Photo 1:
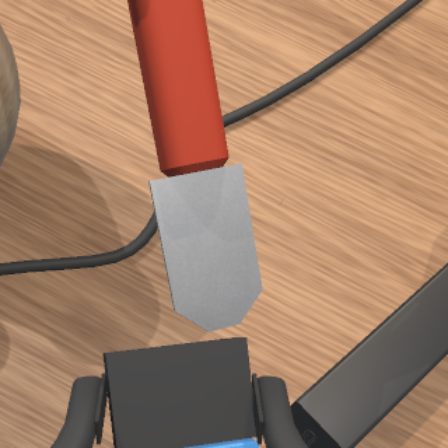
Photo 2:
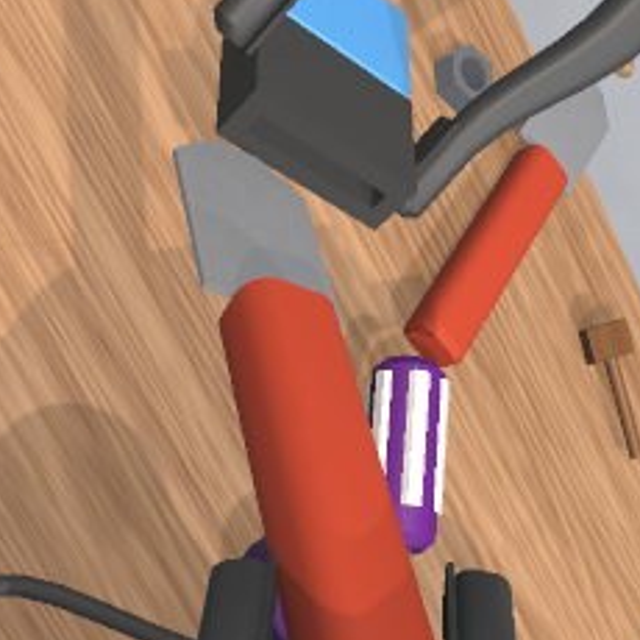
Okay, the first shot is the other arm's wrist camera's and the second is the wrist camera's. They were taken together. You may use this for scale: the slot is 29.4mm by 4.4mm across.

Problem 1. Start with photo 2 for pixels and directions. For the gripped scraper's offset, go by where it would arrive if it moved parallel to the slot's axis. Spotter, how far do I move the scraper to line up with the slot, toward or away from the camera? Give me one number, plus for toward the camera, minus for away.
-5.1 mm
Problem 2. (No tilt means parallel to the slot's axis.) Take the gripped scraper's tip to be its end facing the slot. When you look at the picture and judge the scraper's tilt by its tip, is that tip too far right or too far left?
The tip is too far left.
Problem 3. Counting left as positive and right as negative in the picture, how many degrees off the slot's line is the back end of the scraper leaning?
-11°
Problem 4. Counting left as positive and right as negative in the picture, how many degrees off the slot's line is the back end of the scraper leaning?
-11°
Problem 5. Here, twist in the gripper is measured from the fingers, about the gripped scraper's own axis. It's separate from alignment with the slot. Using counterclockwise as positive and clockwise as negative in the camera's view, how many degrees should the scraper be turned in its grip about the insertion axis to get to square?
+32°
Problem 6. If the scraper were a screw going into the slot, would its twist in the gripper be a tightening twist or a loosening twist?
It would be a tightening twist of 32 degrees.
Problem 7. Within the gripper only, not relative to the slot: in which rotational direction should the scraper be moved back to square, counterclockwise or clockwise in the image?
Counterclockwise
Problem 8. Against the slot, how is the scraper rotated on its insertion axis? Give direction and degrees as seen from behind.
Anticlockwise 6°
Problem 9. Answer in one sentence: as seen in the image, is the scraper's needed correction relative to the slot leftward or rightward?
Its needed correction is rightward.
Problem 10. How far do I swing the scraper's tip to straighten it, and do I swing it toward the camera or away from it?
5°, toward the camera
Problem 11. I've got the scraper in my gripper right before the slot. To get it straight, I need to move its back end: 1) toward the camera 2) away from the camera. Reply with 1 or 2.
2
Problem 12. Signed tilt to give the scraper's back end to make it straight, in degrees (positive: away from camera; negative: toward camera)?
+5°
